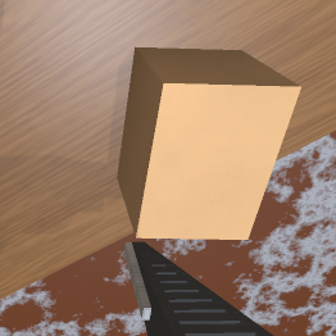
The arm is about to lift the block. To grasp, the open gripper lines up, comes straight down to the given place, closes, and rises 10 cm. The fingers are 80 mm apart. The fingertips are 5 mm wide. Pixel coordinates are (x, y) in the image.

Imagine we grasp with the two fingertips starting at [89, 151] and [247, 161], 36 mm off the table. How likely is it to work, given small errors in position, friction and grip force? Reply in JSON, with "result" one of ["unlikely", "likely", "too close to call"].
{"result": "too close to call"}
